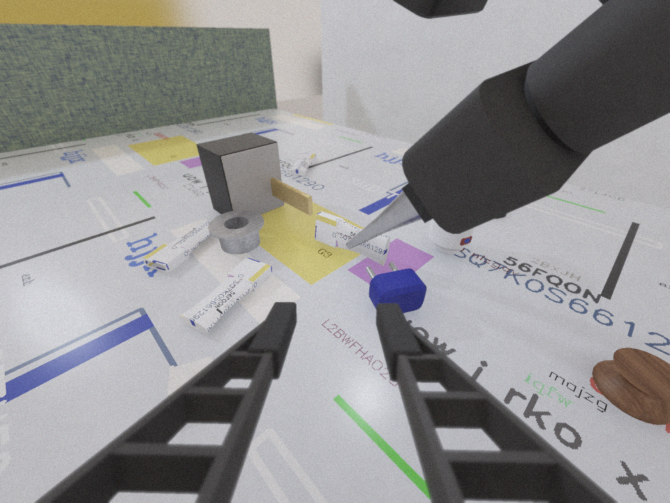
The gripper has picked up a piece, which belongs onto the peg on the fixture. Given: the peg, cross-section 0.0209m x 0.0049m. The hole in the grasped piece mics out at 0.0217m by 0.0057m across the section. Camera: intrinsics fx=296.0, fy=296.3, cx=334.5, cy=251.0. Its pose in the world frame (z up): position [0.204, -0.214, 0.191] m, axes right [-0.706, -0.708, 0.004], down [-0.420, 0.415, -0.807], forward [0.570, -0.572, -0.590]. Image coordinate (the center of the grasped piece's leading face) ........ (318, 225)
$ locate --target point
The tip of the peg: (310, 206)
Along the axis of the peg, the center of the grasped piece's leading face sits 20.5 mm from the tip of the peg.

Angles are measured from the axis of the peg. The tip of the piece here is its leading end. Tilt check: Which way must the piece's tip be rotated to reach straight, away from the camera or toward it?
The tip must be rotated 7° away from the camera.

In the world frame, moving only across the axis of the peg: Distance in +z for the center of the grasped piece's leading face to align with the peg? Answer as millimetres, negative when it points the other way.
+8.7

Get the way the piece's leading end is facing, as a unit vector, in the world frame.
[0.99, 0.16, -0.01]

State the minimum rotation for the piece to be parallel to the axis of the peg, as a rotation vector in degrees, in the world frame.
[0, 0, -9]

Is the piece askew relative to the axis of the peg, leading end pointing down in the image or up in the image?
down

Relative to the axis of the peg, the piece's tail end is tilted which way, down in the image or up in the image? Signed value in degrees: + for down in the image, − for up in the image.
-7

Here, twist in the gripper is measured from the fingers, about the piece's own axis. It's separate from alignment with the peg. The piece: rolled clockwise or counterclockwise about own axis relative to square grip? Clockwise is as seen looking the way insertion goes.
clockwise

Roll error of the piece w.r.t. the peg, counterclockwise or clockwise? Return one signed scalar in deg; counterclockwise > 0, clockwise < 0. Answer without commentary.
-10

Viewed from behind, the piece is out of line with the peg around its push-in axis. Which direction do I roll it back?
Counterclockwise

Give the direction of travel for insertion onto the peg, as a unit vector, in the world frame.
[1.00, -0.01, 0.00]
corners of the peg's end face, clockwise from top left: (307, 196), (311, 195), (312, 214), (309, 216)
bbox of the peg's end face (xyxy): [307, 195, 312, 216]
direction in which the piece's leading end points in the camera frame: [-0.81, -0.34, 0.48]
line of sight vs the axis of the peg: 47°
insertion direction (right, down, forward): [-0.70, -0.42, 0.57]
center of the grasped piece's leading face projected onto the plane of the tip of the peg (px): (303, 217)
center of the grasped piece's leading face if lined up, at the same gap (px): (325, 213)
